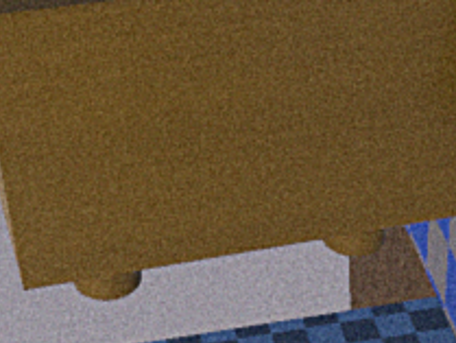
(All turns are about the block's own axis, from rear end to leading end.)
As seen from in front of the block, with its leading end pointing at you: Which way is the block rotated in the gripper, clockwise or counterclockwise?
Clockwise
